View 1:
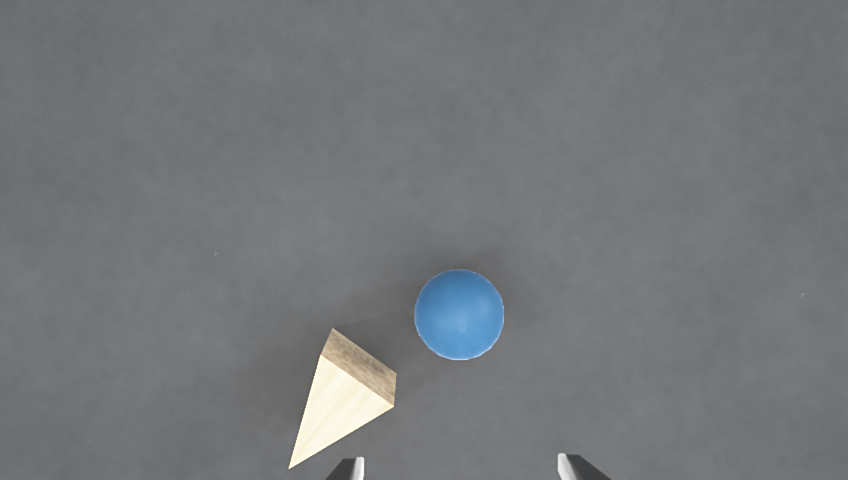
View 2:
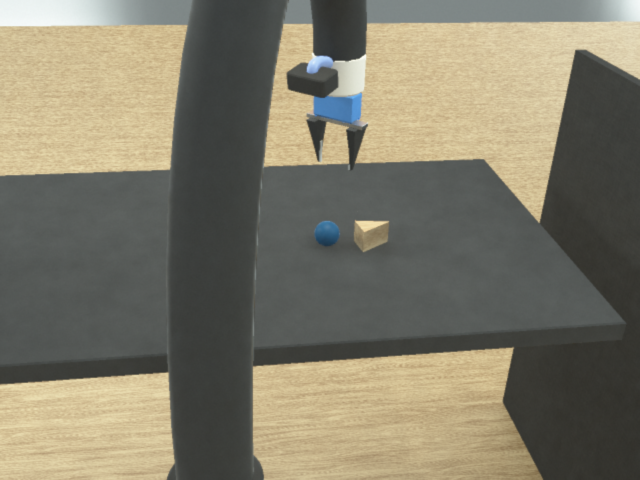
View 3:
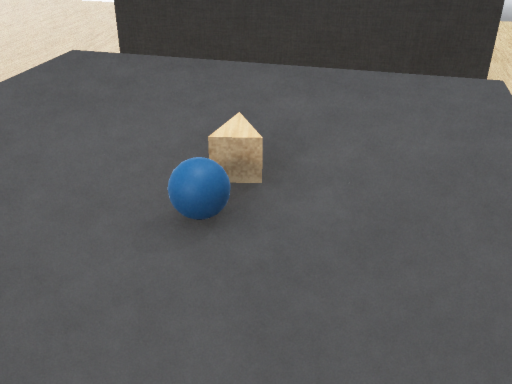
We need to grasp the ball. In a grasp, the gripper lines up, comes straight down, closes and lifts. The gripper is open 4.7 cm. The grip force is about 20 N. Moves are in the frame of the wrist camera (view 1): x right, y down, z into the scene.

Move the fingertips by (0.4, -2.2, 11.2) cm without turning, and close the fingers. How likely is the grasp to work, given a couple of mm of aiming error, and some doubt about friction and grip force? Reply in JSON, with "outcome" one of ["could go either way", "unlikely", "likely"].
{"outcome": "likely"}
